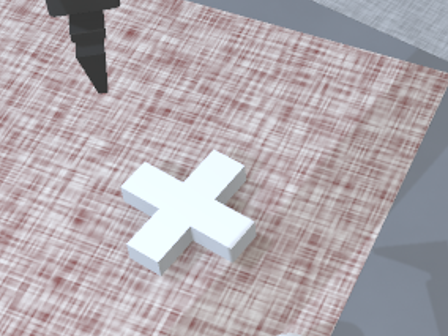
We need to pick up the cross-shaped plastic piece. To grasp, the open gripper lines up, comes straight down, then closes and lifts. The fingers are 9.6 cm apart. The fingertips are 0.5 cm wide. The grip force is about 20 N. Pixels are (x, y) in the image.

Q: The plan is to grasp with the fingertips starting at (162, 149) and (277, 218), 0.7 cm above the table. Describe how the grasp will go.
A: It's held firmly, and lifts cleanly.
